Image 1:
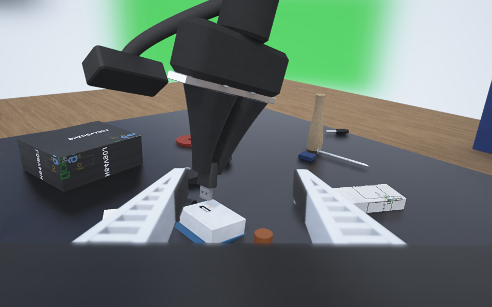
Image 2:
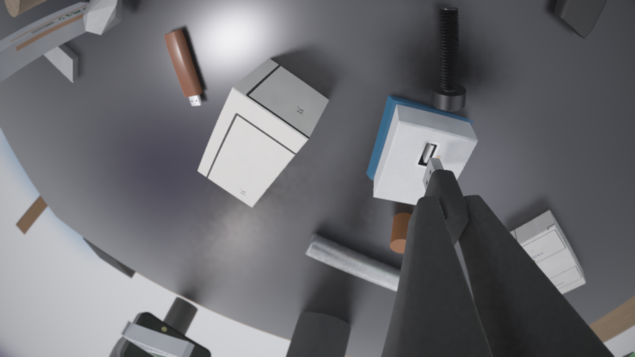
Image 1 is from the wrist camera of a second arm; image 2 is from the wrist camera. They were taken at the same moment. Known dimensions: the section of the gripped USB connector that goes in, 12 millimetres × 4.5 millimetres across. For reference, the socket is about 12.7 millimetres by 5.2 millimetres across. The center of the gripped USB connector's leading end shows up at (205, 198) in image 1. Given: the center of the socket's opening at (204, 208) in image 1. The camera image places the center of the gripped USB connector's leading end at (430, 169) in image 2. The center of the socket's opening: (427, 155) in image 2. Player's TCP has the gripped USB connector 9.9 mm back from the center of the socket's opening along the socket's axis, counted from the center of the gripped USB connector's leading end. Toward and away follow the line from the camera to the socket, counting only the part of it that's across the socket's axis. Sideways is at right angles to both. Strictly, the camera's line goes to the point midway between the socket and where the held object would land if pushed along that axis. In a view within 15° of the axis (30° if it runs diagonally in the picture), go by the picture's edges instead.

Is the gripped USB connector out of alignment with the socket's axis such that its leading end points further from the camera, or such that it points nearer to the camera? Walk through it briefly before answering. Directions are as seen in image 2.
If it were straight, the gripped USB connector would be seen about 42° from end-on
It's seen about 39° from end-on
Its back end leans 42 - 39 = 3° nearer to the camera, so its leading end points further from the camera
Answer: Further
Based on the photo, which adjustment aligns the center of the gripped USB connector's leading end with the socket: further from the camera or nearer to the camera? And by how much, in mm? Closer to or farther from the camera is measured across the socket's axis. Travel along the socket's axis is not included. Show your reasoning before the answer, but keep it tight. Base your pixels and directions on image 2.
Image 2: leading end at (430, 169), socket at (427, 155)
Image 1: leading end at (205, 198), socket at (204, 208)
Let g be the gap along the axis, d the offset away from image 2's camera, and s the offset to the right in image 2
s ≈ 0.2 mm
In image 2 it looks 6.1 mm out along the axis: 0.63 g + 0.78 d = 6.1
In image 1 it looks 9.0 mm out along the axis: 0.9 g - 0.16 d + 0.41 s = 9.0
Solving: g = 9.9 mm, d = -0.2 mm
Answer: Further, 0.2 mm
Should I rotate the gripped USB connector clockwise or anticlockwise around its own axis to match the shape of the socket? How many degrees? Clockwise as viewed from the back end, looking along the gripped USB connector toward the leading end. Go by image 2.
Clockwise, 5°
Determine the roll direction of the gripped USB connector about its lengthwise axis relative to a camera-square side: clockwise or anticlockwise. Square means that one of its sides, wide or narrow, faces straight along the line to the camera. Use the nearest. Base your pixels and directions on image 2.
Clockwise
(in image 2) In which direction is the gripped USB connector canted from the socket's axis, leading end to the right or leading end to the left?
Left
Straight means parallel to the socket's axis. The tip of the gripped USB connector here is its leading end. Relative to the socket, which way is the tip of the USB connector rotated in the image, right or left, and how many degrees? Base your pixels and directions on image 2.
Left, 5 degrees
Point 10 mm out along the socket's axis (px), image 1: (205, 198)
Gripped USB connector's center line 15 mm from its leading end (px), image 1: (207, 182)
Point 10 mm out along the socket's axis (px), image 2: (430, 169)
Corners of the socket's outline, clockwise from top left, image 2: (426, 142), (437, 144), (427, 166), (417, 164)
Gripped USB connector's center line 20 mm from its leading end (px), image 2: (441, 202)
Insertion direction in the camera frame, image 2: [0.18, -0.68, 0.71]
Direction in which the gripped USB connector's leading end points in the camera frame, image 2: [0.12, -0.62, 0.78]
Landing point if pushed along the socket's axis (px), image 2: (427, 154)
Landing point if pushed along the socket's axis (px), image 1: (204, 208)
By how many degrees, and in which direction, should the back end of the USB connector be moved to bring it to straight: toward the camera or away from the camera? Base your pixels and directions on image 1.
6°, toward the camera
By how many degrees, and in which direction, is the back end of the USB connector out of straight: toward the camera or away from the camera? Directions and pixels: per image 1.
6°, away from the camera
